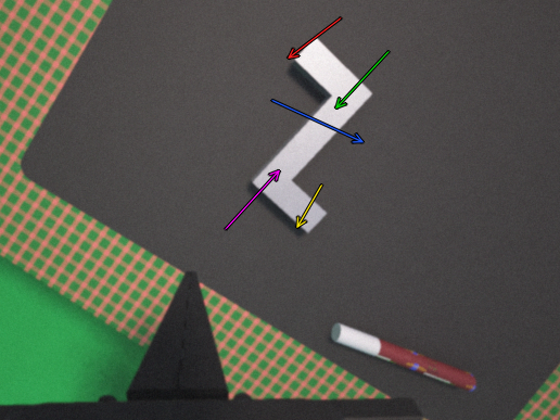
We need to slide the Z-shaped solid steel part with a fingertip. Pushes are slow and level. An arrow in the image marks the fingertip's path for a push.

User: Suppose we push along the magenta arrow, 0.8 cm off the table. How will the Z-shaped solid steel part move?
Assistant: It slides along with almost no turn.
